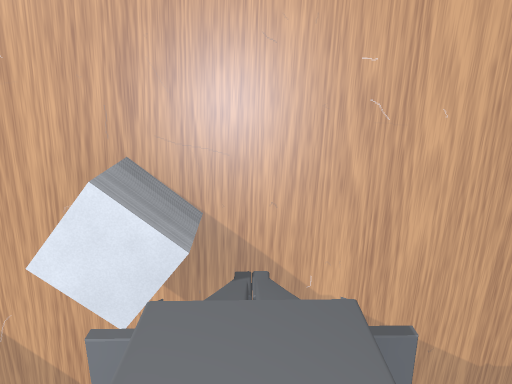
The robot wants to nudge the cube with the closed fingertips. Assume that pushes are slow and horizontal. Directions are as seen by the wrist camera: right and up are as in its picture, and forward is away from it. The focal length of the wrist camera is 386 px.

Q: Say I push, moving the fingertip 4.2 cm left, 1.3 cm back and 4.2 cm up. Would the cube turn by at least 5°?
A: Yes

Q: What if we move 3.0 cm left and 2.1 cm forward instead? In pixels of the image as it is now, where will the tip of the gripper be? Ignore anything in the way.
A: (193, 273)

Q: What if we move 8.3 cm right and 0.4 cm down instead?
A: (438, 292)
